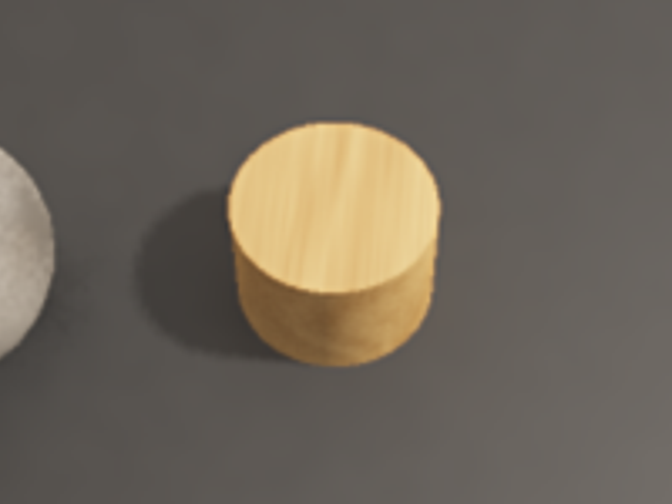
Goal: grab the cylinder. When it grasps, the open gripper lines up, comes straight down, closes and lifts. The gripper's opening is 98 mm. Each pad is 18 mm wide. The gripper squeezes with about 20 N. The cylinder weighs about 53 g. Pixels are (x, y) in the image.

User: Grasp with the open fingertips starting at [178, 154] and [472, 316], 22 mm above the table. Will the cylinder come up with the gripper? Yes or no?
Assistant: Yes
